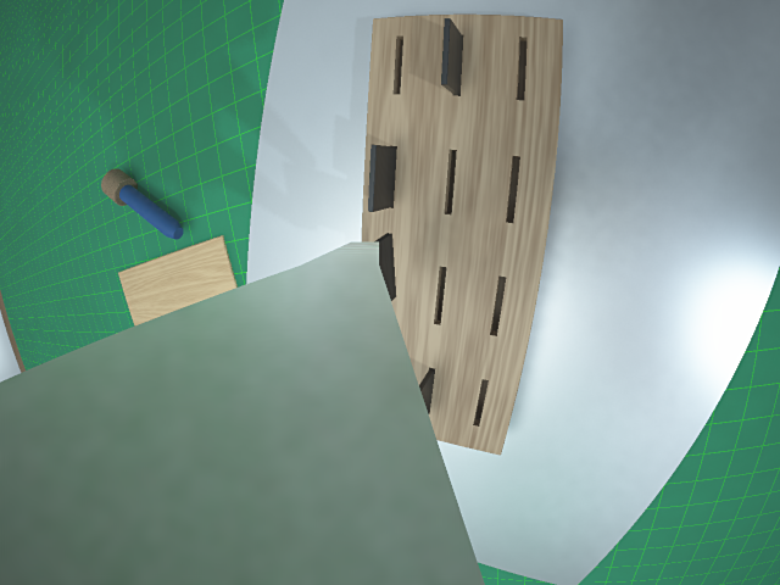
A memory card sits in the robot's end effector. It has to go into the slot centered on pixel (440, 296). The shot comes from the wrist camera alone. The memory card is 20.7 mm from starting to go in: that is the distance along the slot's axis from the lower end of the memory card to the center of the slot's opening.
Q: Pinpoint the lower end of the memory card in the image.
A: [392, 265]

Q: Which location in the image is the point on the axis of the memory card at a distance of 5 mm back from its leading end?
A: [386, 270]

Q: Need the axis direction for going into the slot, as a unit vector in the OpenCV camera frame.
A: [0.37, -0.29, 0.88]

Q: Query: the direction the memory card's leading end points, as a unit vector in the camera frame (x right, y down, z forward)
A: [0.41, -0.41, 0.81]

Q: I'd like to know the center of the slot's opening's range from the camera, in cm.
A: 16.2 cm

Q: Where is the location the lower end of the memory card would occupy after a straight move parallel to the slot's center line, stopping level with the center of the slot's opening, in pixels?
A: [410, 253]

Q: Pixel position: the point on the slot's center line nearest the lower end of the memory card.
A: [425, 313]

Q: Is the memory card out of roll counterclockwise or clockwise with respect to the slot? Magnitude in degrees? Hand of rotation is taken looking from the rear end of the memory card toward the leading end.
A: 4° counterclockwise

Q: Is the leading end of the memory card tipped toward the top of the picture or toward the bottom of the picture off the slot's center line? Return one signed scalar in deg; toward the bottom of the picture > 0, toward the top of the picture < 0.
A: -8

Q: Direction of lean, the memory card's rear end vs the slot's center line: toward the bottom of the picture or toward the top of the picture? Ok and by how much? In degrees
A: 8° down

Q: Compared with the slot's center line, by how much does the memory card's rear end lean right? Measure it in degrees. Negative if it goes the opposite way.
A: -3

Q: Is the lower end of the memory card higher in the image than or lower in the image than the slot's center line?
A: higher

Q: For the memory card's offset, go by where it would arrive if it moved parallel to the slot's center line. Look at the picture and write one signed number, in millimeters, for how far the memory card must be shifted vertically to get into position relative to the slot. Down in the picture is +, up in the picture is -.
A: +16.5 mm
